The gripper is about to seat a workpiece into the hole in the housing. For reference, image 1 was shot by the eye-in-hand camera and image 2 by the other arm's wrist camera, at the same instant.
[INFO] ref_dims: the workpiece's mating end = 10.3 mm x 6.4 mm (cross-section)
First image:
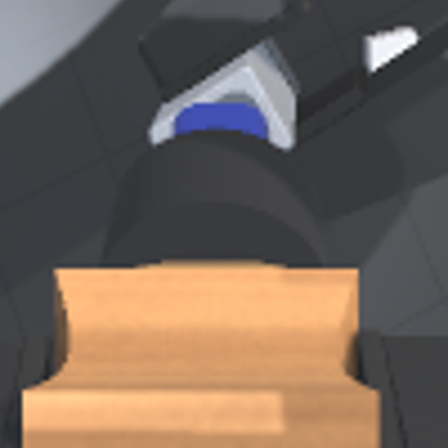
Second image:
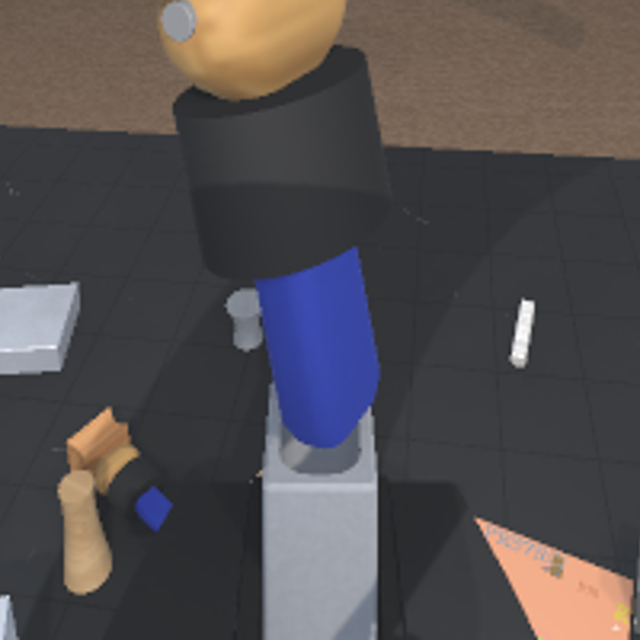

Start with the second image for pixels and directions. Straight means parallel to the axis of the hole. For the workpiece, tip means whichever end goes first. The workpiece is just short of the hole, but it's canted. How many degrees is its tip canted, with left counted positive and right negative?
-11°

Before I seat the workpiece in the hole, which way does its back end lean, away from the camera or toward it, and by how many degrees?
Away from the camera, by 2 degrees.

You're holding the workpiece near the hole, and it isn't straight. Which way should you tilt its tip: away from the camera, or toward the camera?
away

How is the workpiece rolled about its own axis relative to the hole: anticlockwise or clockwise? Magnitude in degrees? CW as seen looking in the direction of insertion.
32 degrees clockwise

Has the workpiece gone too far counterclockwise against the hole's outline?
No

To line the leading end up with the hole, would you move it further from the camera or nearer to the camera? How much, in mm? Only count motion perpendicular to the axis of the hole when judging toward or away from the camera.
1.1 mm further
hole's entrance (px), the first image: (220, 139)
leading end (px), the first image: (220, 127)
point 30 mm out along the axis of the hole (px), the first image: (191, 238)
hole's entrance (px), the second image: (319, 426)
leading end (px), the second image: (335, 414)
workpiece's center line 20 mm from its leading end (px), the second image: (295, 199)
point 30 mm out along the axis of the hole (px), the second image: (319, 108)
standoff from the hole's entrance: 2.1 mm
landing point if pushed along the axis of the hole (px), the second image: (335, 435)
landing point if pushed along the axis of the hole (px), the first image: (221, 122)
